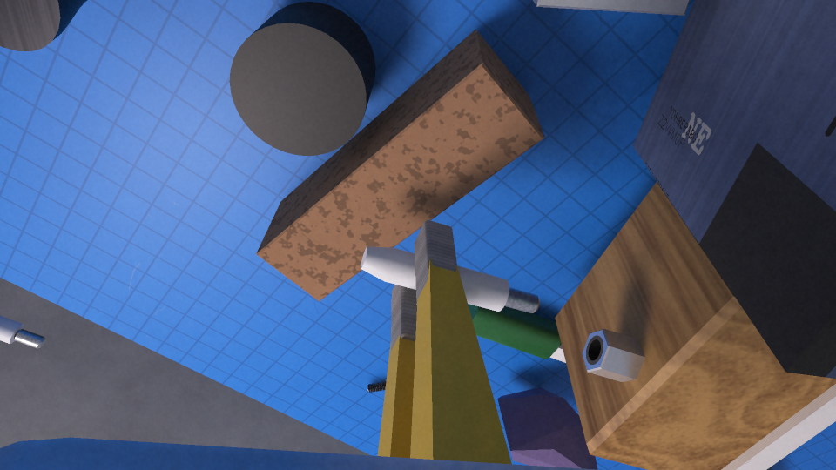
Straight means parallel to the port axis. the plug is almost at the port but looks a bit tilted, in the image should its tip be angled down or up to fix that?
its tip should be angled down.
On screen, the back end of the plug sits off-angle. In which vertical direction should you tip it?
Up
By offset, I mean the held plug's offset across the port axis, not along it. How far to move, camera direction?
9.9 mm toward the camera.
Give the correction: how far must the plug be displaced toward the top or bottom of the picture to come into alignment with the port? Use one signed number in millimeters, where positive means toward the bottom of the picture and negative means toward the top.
+7.2 mm
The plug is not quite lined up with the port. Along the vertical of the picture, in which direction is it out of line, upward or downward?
Upward
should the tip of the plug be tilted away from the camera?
no
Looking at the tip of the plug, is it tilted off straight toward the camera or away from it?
Away
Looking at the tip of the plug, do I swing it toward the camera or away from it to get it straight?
Toward
